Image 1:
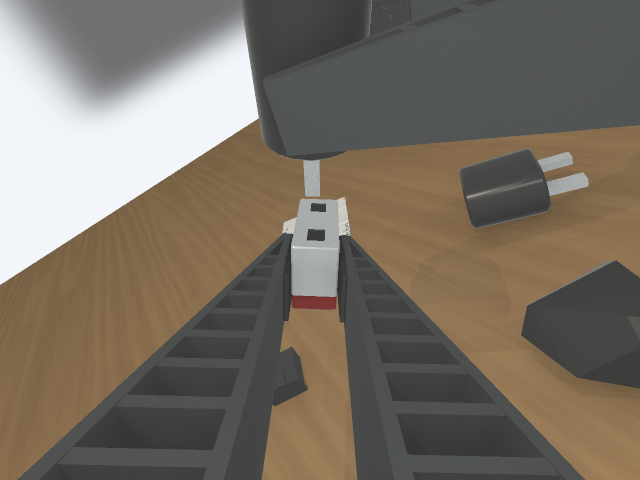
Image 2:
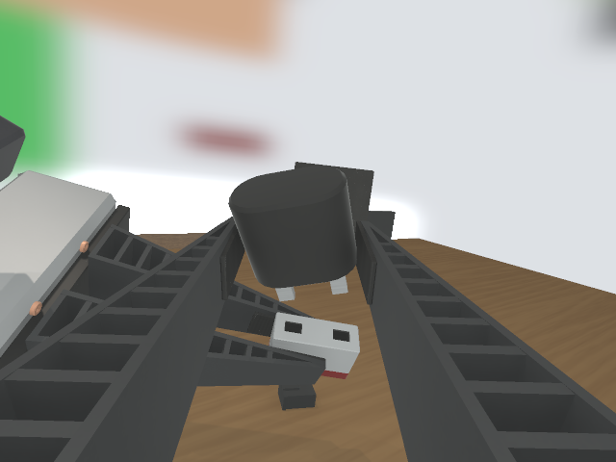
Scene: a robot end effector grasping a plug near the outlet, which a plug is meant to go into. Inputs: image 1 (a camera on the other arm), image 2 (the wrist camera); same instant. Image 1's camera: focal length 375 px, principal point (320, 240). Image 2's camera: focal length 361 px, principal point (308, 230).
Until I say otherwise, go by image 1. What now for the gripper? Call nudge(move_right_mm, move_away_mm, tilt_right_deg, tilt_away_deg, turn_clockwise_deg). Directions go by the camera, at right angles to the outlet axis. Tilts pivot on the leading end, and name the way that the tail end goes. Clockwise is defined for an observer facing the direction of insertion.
nudge(1.8, 6.5, 2, 23, 2)
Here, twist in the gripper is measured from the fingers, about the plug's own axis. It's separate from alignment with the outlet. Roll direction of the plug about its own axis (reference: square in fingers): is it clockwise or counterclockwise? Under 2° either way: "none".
none
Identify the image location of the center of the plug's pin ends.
(313, 164)
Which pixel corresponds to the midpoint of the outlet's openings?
(317, 220)
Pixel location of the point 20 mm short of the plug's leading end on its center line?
(311, 102)
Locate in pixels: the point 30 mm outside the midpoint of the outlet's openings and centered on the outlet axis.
(319, 130)
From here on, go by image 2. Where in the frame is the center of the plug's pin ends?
(313, 294)
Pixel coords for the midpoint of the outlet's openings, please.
(317, 331)
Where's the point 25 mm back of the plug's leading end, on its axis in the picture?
(301, 247)
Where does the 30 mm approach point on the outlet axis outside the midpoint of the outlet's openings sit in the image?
(334, 285)
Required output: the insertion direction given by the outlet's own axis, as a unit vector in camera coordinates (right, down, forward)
[-0.21, 0.77, 0.60]
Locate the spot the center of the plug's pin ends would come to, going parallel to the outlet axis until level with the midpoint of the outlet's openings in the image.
(303, 326)
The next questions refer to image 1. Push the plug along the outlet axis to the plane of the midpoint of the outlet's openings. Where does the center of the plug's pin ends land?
(311, 228)
